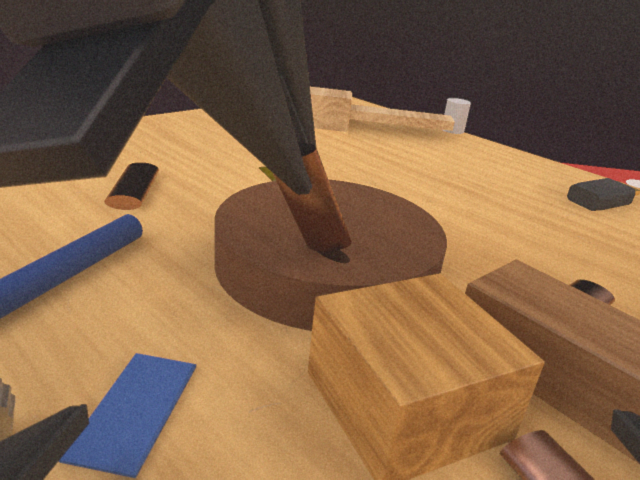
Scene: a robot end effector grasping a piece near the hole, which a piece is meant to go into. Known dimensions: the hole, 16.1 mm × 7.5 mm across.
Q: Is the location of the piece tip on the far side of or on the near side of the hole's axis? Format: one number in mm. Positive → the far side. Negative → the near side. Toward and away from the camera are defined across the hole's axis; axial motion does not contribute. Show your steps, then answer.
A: Tip at (329, 243), hole at (330, 252)
Gap along the axis ≈ 2.7 mm
Pushed straight in, it lands at (328, 250)
Its miss has a component of 1.1 px to the far side
Scale that way ≈ 1.49 px/mm
Offset = 1.1 / 1.49 = 0.7 mm
So: 0.7
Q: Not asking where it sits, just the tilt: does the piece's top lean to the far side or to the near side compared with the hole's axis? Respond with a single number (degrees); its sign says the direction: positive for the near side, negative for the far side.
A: 23
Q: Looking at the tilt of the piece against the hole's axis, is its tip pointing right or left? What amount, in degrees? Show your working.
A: Tip at (329, 243)
20 mm back along its center line: (310, 200)
If it were straight, that would be at (335, 186)
The difference has a component of 22.6 px left
At about 3.32 px/mm, that's 22.6 / 3.32 = 6.8 mm
Its top leans asin(6.8 / 20) = 20° that way, so its tip points right
So: Right, 20°
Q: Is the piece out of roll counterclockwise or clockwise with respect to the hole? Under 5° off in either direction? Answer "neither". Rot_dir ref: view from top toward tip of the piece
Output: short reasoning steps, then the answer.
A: Across its tip, its midline runs from (307, 244) to (351, 242)
Matched to the hole, that would run from (313, 234) to (345, 252)
So it's rolled about 34° counterclockwise
So: Counterclockwise
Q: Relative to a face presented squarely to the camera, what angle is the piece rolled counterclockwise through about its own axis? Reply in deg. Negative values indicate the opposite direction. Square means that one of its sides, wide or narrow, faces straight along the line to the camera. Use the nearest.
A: -27
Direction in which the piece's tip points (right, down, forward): [0.28, 0.63, 0.72]
